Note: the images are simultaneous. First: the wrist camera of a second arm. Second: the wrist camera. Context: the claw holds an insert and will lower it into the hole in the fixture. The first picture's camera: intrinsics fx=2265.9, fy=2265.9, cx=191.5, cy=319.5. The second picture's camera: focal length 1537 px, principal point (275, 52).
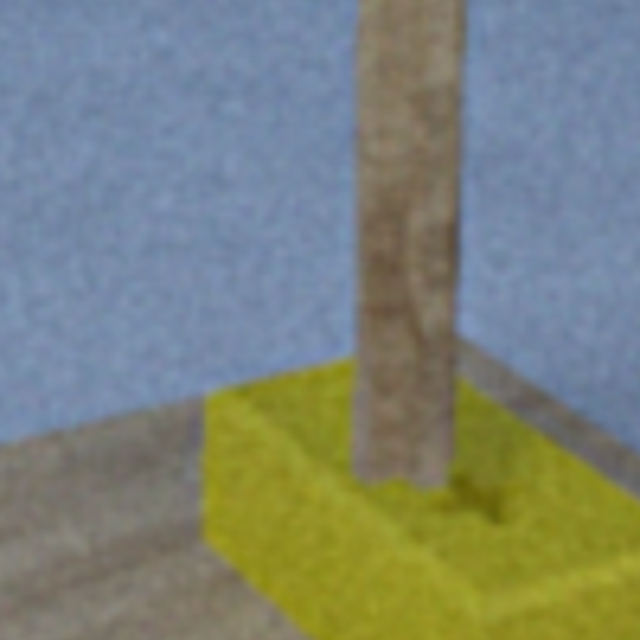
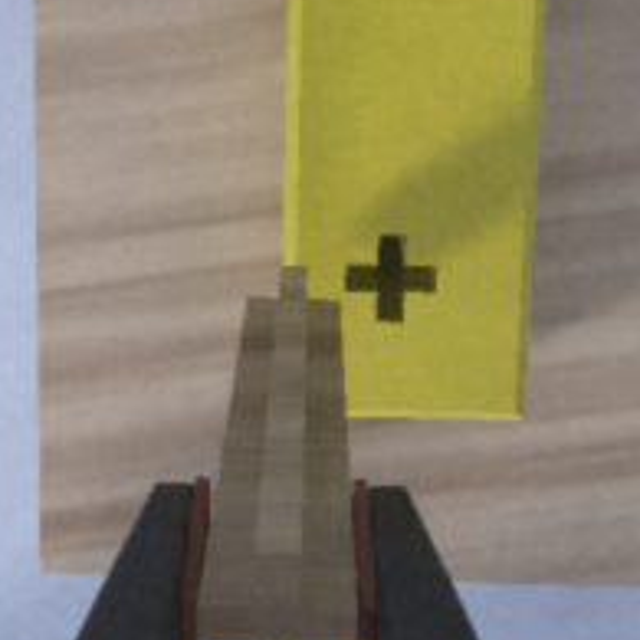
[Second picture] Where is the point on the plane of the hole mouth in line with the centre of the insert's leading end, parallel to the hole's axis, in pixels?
(293, 289)
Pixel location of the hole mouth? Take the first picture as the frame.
(479, 498)
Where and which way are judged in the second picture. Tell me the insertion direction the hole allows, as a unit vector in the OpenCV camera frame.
[0.01, -0.18, 0.98]
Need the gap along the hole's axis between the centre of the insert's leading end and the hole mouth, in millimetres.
8.7
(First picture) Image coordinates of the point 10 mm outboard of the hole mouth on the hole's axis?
(485, 426)
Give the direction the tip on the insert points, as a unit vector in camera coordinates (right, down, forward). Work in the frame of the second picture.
[0.03, -0.12, 0.99]
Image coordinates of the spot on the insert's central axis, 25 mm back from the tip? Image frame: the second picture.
(290, 374)
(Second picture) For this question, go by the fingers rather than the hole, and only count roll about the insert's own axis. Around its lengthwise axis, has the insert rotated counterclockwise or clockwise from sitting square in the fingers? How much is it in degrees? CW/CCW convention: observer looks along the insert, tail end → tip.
0 deg
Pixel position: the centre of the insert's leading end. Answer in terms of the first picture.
(403, 467)
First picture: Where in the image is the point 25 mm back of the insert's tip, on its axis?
(407, 269)
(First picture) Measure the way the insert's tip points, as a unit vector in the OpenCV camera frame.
[0.02, 0.92, 0.39]
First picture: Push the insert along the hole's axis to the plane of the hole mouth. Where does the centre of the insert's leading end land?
(398, 530)
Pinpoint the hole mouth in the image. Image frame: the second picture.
(391, 278)
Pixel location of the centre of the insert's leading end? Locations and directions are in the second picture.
(293, 311)
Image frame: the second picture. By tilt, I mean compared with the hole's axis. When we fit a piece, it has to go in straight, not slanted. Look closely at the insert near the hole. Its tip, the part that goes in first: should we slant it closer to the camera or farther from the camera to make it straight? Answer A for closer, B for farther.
A
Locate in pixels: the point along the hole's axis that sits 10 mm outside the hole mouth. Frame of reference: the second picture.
(396, 304)
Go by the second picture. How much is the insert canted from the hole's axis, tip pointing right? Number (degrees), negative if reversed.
0
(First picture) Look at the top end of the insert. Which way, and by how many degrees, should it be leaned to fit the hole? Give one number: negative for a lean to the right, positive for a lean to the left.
-3°
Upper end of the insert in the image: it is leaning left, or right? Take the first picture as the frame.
left
